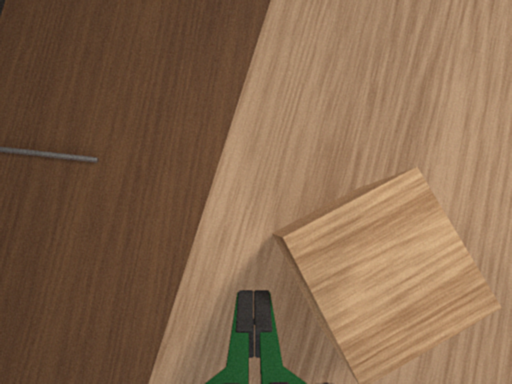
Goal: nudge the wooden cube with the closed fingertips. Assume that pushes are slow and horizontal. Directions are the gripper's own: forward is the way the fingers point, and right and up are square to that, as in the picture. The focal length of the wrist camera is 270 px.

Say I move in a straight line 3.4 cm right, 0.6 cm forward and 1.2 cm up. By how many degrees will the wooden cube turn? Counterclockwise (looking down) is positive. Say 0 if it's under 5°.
0

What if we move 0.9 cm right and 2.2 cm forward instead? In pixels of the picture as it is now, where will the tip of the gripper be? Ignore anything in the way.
[269, 273]
